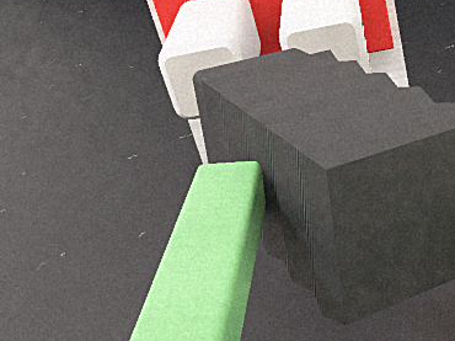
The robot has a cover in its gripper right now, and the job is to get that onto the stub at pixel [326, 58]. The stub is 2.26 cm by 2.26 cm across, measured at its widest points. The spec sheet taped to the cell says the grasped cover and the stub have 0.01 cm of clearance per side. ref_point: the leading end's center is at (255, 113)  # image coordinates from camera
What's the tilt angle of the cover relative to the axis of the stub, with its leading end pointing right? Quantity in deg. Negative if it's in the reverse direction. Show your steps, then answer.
Leading end at (255, 113)
50 mm back along its center line: (356, 183)
If it were straight, that would be at (238, 242)
The difference has a component of 115.0 px right
At about 5.46 px/mm, that's 115.0 / 5.46 = 21.1 mm
Its back end leans asin(21.1 / 50) = 25° that way, so its leading end points left
Answer: -25
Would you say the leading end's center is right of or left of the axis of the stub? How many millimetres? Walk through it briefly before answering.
Leading end at (255, 113), stub at (326, 58)
Gap along the axis ≈ 25.5 mm
Pushed straight on, it lands at (261, 69)
Its miss has a component of 63.7 px left
Scale that way ≈ 3.69 px/mm
Offset = 63.7 / 3.69 = 17.3 mm
Answer: 17.3 mm left
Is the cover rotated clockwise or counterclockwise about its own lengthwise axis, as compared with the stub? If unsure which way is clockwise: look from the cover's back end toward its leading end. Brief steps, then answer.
Across its leading end, its midline runs from (201, 128) to (306, 99)
Matched to the stub, that would run from (203, 134) to (305, 92)
So it's rolled about 7° clockwise
Answer: Clockwise
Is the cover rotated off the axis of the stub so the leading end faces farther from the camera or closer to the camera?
Farther
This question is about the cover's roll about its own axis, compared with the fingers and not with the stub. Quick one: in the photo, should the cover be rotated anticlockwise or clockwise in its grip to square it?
It should be rotated clockwise in its grip.
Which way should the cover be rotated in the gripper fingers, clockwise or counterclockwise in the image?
Clockwise
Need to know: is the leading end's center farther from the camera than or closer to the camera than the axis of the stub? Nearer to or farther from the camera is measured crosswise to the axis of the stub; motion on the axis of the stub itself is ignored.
Farther
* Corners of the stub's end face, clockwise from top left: (284, 34), (353, 20), (365, 82), (300, 95)
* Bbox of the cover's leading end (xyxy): [190, 46, 313, 181]
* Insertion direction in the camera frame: [-0.05, -0.48, 0.88]
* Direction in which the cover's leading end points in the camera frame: [-0.48, -0.27, 0.83]
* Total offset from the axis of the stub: 17.7 mm
